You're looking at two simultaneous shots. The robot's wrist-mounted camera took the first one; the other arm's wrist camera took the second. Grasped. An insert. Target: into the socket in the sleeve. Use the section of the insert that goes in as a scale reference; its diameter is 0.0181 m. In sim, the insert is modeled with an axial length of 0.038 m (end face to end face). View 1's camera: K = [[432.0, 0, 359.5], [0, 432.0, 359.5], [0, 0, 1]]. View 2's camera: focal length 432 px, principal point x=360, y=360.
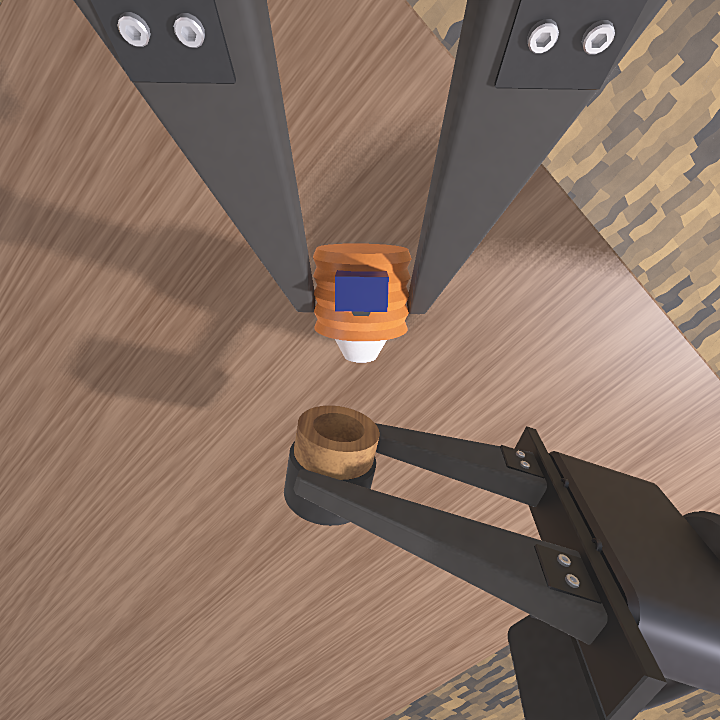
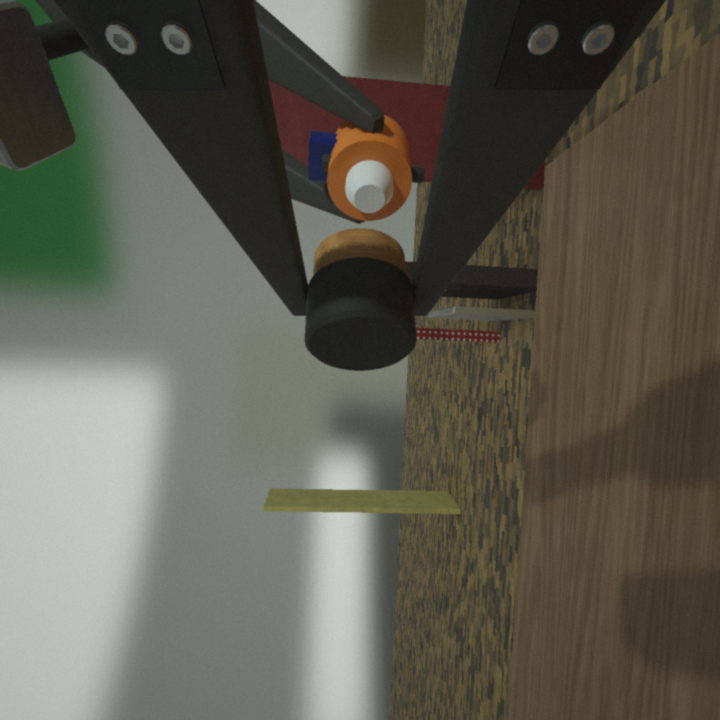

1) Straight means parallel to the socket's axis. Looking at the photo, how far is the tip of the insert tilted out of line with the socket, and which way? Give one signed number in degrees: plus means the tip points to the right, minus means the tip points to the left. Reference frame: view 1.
10°
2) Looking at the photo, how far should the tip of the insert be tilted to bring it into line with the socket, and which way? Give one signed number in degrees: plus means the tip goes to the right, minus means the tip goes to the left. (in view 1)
-10°
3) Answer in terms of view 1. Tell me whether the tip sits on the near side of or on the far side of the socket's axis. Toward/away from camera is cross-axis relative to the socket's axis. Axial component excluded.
Far side
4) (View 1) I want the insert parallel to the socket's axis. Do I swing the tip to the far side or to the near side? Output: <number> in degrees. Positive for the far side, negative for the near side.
2
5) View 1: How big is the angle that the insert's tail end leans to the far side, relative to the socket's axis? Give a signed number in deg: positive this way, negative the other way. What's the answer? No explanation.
2
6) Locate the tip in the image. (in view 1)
x=360, y=356
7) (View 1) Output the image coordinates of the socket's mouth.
x=339, y=426
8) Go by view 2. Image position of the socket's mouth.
x=359, y=262
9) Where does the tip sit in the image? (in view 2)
x=369, y=199
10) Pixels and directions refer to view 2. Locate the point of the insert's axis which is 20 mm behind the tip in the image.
x=369, y=172
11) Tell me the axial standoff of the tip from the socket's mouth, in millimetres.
28.1
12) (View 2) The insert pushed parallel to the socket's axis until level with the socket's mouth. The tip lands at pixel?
x=371, y=256
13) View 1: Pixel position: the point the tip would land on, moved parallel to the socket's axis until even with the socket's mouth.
x=347, y=422
